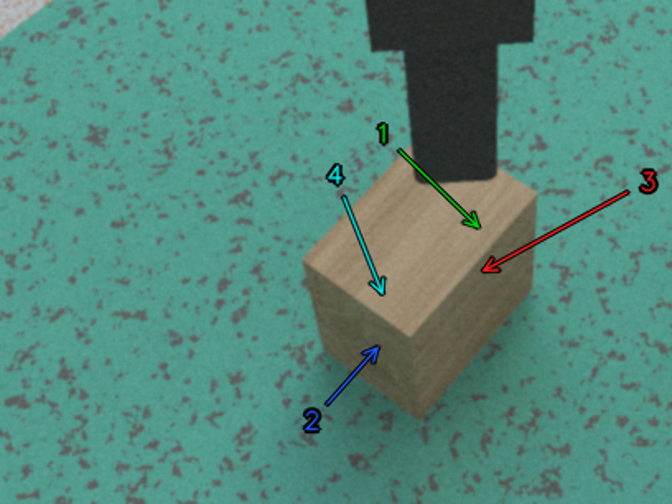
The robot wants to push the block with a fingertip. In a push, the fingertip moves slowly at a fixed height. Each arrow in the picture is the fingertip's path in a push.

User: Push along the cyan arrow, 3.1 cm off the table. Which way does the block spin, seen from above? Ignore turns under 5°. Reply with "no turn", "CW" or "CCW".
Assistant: CCW

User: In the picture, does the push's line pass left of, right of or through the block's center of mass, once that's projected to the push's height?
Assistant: Left of it

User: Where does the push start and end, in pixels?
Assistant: From [343, 197] to [381, 292]
